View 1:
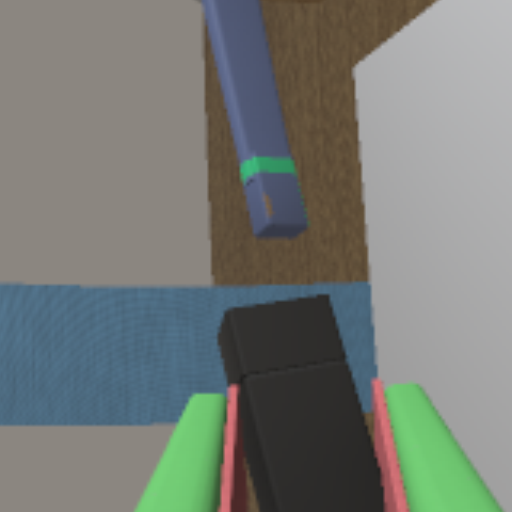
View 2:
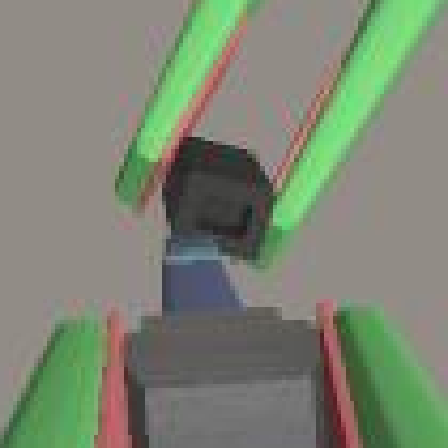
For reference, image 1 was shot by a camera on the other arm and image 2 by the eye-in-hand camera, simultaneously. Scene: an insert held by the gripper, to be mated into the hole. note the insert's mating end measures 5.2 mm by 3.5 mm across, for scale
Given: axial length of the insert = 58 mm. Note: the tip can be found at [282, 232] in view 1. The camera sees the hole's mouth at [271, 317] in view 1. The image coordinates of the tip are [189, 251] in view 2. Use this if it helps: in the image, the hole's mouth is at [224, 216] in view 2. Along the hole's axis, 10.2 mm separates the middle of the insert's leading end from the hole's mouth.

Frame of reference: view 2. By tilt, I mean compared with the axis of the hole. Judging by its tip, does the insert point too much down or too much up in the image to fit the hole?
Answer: down
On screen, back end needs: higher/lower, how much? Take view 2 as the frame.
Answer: Lower, 2.0°
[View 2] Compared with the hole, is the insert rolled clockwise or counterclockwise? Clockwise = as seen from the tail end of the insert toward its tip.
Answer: counterclockwise
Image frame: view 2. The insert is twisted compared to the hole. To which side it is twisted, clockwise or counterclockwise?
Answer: Counterclockwise
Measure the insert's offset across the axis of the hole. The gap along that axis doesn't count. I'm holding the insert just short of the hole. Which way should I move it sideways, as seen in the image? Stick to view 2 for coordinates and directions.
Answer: Right.
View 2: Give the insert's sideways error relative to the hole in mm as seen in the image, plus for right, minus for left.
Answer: -4 mm
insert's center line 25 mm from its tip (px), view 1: [238, 38]
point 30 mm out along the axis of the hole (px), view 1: [211, 70]
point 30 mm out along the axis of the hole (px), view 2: [252, 293]
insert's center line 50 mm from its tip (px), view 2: [224, 406]
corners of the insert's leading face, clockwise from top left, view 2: [163, 237], [213, 233], [215, 265], [166, 269]
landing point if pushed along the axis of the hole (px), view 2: [183, 227]
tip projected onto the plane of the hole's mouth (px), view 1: [306, 320]
